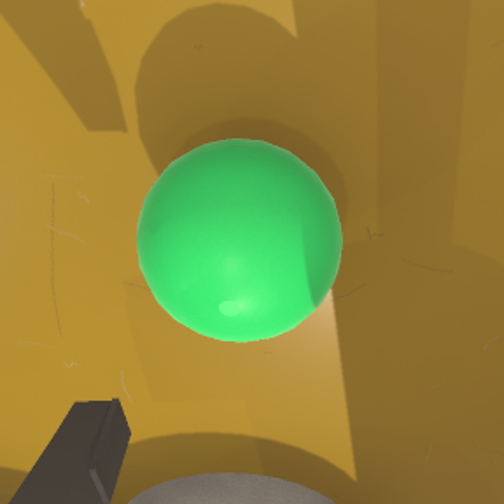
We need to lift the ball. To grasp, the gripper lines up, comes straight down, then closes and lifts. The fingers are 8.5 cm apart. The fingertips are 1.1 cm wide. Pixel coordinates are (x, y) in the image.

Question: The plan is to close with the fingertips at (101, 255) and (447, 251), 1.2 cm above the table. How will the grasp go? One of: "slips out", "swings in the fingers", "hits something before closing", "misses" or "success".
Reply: success
